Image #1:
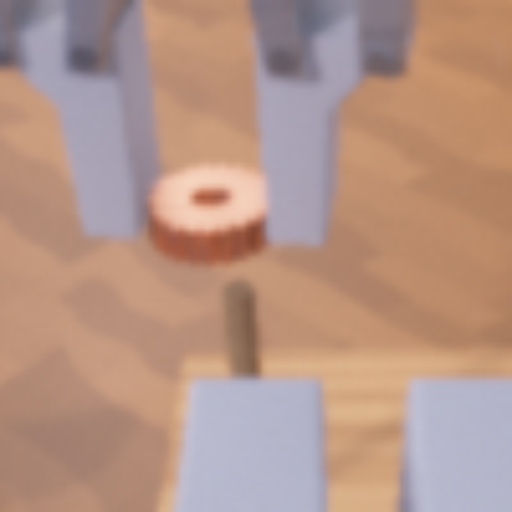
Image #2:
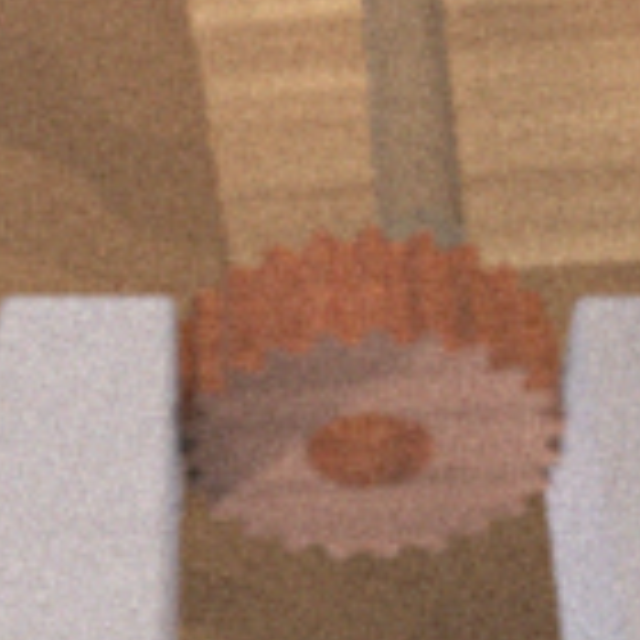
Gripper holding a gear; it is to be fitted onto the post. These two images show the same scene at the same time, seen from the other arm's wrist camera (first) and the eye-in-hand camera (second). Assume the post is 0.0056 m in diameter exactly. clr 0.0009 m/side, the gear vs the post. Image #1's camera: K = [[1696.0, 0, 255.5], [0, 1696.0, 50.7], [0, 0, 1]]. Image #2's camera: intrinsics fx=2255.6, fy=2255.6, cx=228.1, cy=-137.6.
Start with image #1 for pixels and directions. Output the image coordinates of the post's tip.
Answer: (238, 288)
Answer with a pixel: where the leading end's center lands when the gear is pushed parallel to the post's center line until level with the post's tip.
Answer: (217, 280)
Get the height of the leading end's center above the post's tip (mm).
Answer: 9.8 mm
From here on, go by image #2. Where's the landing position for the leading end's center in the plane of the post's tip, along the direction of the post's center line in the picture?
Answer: (357, 216)
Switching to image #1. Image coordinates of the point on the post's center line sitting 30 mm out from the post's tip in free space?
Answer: (226, 137)
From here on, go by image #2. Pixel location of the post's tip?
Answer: (421, 239)
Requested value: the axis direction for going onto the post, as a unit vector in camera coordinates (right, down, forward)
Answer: [0.00, -0.67, 0.75]
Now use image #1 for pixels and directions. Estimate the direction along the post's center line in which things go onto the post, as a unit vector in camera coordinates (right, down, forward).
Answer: [0.06, 0.90, 0.44]
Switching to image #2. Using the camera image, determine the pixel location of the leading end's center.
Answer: (364, 347)
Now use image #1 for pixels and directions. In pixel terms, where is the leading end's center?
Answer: (213, 232)
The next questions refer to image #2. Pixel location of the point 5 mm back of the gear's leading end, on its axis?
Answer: (368, 419)
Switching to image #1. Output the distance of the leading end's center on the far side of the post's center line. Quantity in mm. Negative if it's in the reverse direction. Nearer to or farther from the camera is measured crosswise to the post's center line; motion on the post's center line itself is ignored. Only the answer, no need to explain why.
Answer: 3.1
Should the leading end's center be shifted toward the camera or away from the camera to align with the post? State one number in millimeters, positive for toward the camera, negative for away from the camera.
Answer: 3.1
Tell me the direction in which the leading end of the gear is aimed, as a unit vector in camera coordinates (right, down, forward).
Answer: [0.06, 0.90, 0.43]
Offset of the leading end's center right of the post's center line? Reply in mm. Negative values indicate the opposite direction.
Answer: -3.5
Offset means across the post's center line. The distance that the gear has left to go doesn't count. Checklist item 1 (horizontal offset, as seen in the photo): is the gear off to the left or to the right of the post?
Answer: Left
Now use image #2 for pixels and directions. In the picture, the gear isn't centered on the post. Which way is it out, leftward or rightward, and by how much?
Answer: Leftward, 3.9 mm
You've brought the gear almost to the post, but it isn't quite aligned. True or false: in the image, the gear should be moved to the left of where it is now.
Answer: False
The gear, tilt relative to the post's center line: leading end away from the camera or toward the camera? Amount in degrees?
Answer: Away, 1°
